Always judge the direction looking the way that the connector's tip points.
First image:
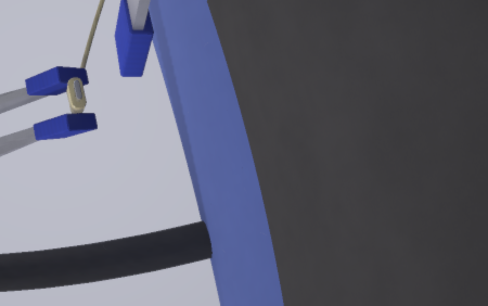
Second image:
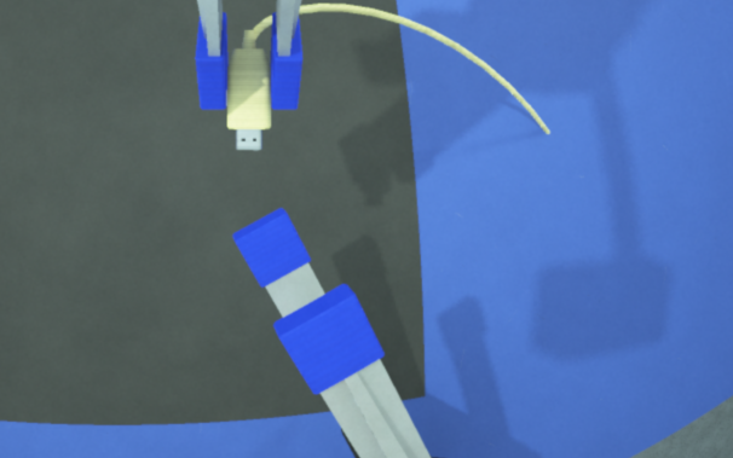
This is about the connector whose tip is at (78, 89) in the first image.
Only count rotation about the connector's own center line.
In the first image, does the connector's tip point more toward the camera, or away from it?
Toward
